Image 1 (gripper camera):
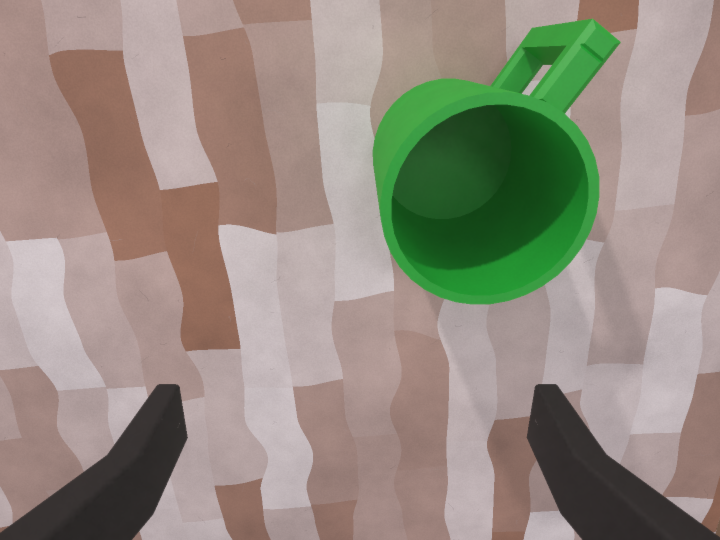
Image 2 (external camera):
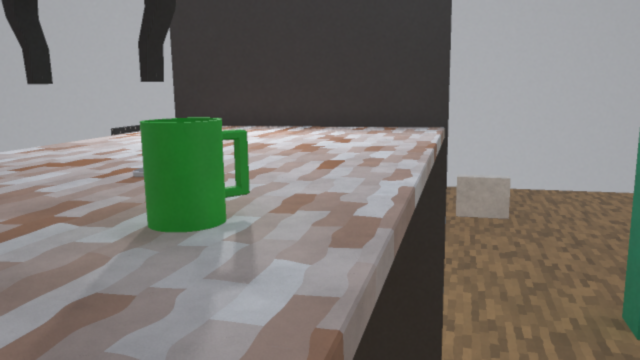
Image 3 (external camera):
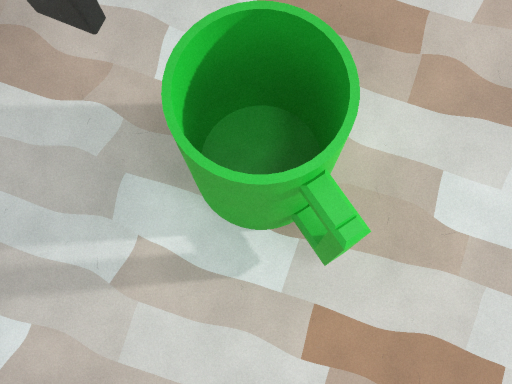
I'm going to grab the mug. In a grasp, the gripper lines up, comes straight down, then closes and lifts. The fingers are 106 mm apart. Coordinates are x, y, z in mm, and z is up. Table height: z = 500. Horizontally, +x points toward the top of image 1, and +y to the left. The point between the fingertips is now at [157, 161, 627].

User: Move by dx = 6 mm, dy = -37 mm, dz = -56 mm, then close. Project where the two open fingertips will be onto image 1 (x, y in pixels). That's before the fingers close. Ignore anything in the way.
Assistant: [318, 309] and [582, 310]

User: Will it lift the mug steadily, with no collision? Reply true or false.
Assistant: false

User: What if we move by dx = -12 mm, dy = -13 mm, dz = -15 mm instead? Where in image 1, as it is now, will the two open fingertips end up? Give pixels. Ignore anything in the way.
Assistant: [240, 411] and [550, 411]

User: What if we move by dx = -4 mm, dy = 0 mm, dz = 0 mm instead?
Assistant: [185, 422] and [529, 422]
